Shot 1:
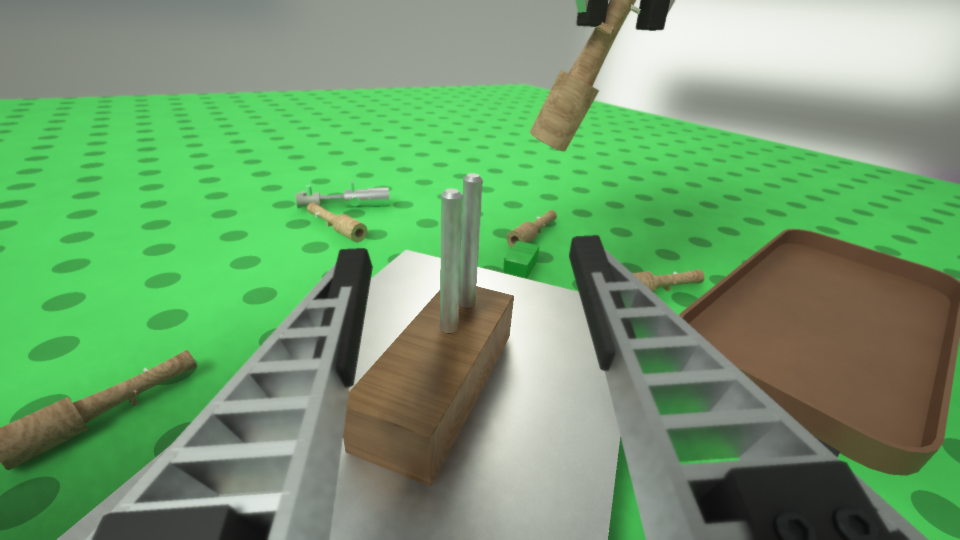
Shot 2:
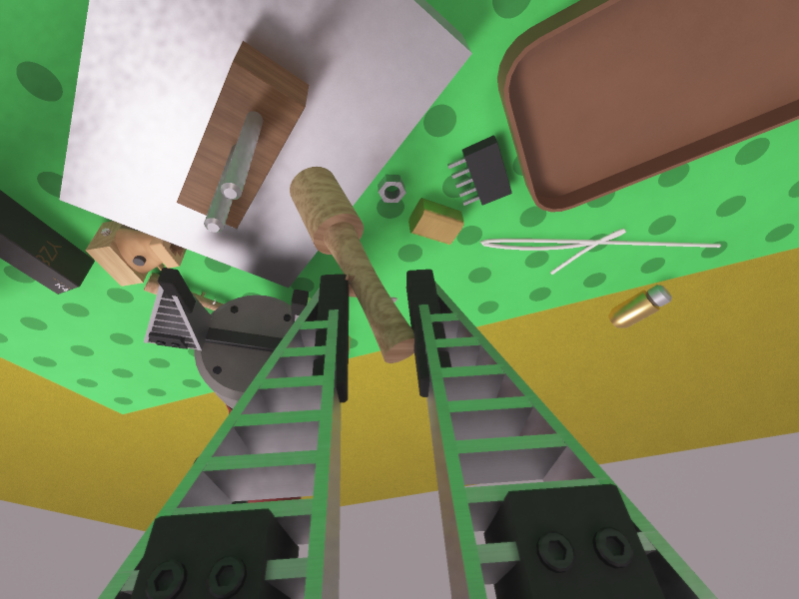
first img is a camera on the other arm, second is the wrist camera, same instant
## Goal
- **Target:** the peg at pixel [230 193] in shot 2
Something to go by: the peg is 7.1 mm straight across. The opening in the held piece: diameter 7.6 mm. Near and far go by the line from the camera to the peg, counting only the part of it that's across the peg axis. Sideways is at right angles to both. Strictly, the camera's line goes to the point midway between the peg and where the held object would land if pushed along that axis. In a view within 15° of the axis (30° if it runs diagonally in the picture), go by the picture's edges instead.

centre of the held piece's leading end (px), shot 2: (312, 187)
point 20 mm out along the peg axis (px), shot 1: (476, 117)
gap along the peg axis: 9.6 mm
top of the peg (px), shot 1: (473, 175)
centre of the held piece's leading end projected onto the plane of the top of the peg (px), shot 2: (314, 170)
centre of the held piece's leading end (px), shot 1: (547, 141)
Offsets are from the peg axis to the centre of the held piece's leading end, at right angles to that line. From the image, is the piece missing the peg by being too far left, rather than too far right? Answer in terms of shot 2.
No
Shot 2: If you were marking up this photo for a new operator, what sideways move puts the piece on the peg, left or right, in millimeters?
Left, 25.3 mm
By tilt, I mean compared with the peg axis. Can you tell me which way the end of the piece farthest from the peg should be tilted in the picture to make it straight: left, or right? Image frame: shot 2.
Left
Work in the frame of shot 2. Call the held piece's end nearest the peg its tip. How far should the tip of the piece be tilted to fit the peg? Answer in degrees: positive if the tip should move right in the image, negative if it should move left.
+22°
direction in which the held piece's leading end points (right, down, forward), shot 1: [-0.43, 0.79, 0.44]
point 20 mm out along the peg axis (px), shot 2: (218, 230)
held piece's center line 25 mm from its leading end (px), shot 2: (340, 237)
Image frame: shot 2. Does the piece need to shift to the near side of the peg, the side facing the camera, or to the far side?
far
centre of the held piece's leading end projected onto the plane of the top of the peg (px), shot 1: (544, 166)
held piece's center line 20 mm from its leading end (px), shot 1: (574, 90)
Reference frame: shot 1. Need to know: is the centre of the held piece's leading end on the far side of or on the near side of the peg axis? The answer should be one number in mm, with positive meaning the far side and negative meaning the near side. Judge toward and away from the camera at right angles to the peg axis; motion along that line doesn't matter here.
18.0
